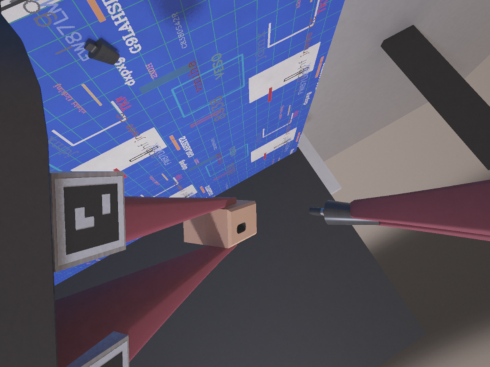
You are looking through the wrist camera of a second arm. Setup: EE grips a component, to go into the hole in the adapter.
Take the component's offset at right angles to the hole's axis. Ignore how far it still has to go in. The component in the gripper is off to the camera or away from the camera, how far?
Away from the camera, 8 mm.
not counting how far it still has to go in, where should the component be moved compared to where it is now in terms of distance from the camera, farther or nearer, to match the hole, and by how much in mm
nearer, 8 mm
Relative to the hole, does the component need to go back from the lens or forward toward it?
Forward toward the lens, 8 mm.
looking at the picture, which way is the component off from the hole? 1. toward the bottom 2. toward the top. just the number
2
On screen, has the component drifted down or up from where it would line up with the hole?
Up
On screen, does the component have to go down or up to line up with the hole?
Down
